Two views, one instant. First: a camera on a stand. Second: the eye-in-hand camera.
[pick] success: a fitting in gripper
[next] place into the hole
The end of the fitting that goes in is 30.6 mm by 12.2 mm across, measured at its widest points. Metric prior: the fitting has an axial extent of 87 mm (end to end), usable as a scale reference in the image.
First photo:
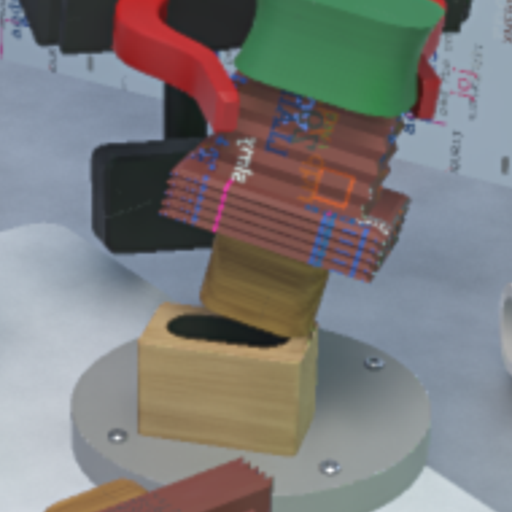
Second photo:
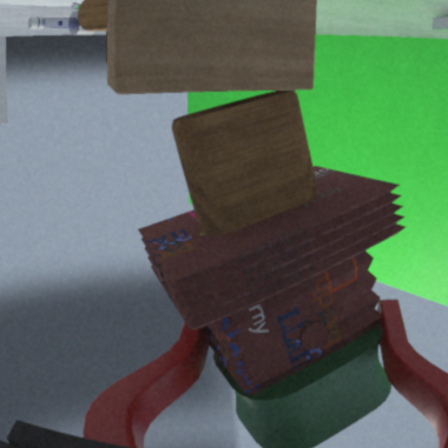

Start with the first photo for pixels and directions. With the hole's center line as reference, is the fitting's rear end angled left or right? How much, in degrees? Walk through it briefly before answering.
Leading end at [253, 316]
50 mm back along its center line: [307, 137]
If it were straight, that would be at [259, 136]
The difference has a component of 48.6 px right
At about 4.11 px/mm, that's 48.6 / 4.11 = 11.8 mm
Its rear end leans asin(11.8 / 50) = 14° that way, so its leading end points left
Final answer: right, 14°
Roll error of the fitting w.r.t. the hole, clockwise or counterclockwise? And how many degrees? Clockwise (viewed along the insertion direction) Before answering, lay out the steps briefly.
Across its leading end, its midline runs from [201, 298] to [306, 334]
Matched to the hole, that would run from [201, 299] to [307, 334]
So it's rolled about 2° clockwise
Final answer: clockwise, 2°
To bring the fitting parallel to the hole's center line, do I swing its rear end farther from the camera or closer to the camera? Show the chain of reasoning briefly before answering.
If it were straight, the fitting would be seen about 63° from end-on
It's seen about 67° from end-on
Its rear end leans 67 - 63 = 4° farther from the camera, so its leading end points closer to the camera
Final answer: closer
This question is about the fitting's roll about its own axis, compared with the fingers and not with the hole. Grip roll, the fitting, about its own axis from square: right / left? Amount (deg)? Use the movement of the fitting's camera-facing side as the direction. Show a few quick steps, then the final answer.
Across its leading end, its midline runs from [201, 298] to [306, 334]
Square in the fingers, that would run from [201, 310] to [305, 322]
So it's rolled about 32° left
Final answer: left, 32°
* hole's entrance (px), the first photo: [228, 330]
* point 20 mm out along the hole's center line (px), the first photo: [230, 261]
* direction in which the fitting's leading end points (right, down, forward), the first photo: [-0.19, 0.86, 0.47]
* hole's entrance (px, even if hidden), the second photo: [206, 86]
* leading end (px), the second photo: [234, 103]
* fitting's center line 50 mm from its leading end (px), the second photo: [283, 295]
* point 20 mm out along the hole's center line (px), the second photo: [206, 173]
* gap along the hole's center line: 3.7 mm
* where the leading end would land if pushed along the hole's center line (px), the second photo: [235, 87]
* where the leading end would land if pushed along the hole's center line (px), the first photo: [253, 329]
